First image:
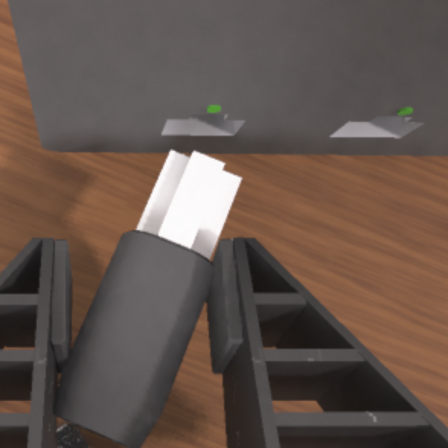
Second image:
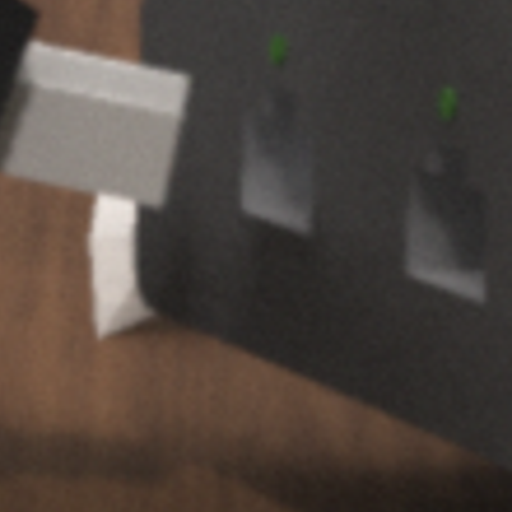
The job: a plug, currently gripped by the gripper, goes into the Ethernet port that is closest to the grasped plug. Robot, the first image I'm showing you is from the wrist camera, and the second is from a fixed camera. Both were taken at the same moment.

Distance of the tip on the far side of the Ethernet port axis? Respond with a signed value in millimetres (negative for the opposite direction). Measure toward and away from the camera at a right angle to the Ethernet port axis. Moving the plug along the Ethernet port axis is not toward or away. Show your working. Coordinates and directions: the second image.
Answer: The second image: tip at (174, 156), Ethernet port at (277, 171)
The first image: tip at (202, 172), Ethernet port at (202, 127)
Let g be the gap along the axis, d the offset away from the second image's camera, and s the offset downward in the second image
s ≈ -1.2 mm
In the second image it looks 7.1 mm out along the axis: 0.92 g + 0.39 d = 7.1
In the first image it looks 0.0 mm across the axis (right is positive): -1.0 d - 0.05 s = 0.0
Solving: g = 7.7 mm, d = 0.1 mm
So: 0.1
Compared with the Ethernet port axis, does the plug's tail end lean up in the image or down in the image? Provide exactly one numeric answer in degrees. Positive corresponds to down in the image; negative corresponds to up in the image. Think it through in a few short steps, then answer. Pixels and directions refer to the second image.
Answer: Tip at (174, 156)
10 mm back along its center line: (34, 125)
If it were straight, that would be at (40, 158)
The difference has a component of 33.5 px up in the image
At about 14.26 px/mm, that's 33.5 / 14.26 = 2.3 mm
Its tail end leans asin(2.3 / 10) = 13° that way, so its tip points down in the image
So: -13
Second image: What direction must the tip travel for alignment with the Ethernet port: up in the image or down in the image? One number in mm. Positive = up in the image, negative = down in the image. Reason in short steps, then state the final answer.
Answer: Tip at (174, 156), Ethernet port at (277, 171)
Gap along the axis ≈ 7.7 mm
Pushed straight in, it lands at (276, 154)
Its miss has a component of 16.9 px up in the image
Scale that way ≈ 14.19 px/mm
Offset = 16.9 / 14.19 = 1.2 mm
So: -1.2
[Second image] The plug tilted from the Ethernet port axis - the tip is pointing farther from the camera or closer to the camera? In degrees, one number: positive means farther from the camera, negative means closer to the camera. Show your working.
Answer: If it were straight, the plug would be seen about 68° from end-on
It's seen about 90° from end-on
Its tail end leans 90 - 68 = 22° farther from the camera, so its tip points closer to the camera
So: -22
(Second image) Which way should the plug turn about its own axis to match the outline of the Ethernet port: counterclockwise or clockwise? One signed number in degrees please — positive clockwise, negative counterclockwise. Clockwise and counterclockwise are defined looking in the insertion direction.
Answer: 2
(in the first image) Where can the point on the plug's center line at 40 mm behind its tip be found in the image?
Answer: (104, 409)
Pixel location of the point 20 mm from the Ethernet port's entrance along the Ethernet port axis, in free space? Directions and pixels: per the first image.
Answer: (203, 250)
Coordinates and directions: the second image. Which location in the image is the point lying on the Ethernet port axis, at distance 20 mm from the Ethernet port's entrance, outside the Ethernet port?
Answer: (10, 176)
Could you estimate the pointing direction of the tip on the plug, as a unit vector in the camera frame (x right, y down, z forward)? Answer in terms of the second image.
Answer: [0.97, 0.21, -0.14]
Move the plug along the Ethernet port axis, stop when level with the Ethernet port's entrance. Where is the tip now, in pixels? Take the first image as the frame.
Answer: (201, 125)
